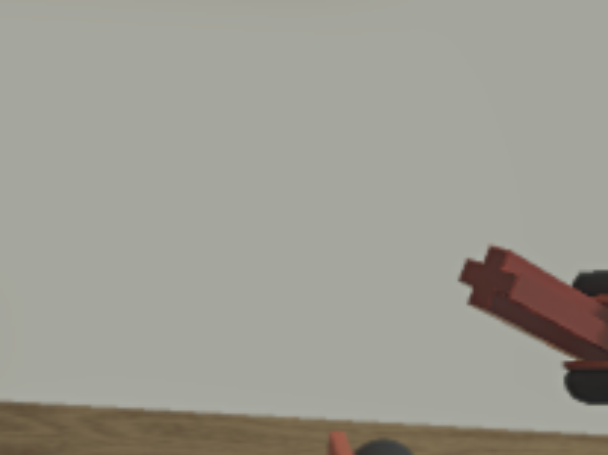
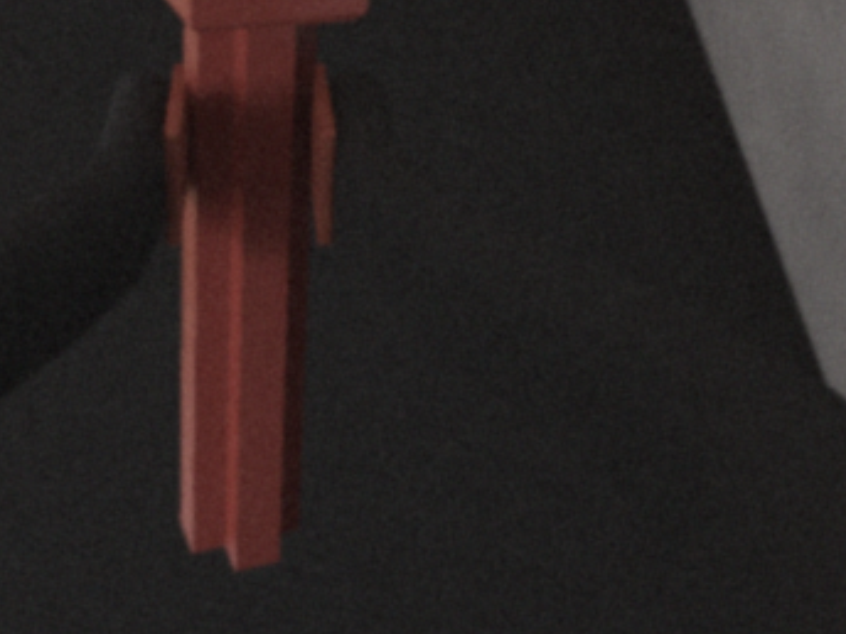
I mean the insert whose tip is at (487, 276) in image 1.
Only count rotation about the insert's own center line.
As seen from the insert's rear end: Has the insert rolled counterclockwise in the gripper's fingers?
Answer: Yes
